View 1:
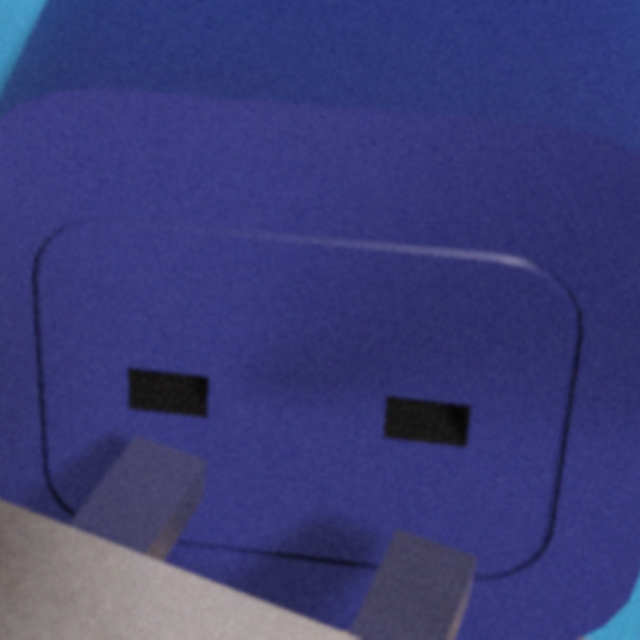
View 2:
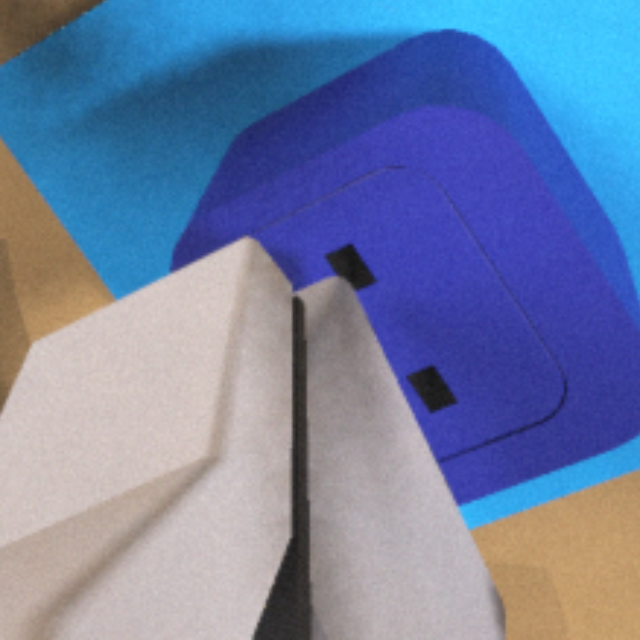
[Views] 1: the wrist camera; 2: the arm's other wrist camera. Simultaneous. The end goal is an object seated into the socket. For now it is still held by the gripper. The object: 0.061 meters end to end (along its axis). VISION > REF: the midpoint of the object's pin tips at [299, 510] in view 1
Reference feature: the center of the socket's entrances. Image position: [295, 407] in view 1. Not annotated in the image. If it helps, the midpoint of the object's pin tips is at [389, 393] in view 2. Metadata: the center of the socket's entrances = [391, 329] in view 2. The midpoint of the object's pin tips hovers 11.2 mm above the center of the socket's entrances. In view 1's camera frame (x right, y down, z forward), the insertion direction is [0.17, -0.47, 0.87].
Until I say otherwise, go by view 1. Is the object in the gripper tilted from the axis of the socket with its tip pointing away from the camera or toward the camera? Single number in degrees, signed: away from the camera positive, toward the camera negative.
6

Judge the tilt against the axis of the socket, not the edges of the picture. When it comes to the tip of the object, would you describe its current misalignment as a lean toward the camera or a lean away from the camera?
Away

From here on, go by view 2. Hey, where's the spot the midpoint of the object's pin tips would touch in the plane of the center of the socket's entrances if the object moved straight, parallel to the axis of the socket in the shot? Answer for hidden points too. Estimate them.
[395, 337]

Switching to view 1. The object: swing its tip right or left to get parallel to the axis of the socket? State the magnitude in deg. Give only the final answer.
Left, 15°

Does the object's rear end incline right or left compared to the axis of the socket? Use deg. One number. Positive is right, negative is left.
-15

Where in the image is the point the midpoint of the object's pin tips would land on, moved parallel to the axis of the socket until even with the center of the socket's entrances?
[311, 410]

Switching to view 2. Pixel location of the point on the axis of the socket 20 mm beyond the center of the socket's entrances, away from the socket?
[379, 435]

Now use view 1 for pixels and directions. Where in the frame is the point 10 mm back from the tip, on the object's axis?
[254, 591]

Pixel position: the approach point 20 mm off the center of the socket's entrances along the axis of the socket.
[270, 594]

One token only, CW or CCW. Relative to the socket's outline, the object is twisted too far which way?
CW

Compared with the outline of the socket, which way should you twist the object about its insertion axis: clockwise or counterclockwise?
Twist it counterclockwise.

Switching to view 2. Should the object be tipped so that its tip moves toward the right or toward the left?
Its tip should move toward the left.

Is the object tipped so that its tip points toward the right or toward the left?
Its tip points toward the right.

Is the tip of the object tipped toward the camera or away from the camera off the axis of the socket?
Away

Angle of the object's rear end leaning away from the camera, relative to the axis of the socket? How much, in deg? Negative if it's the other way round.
-16
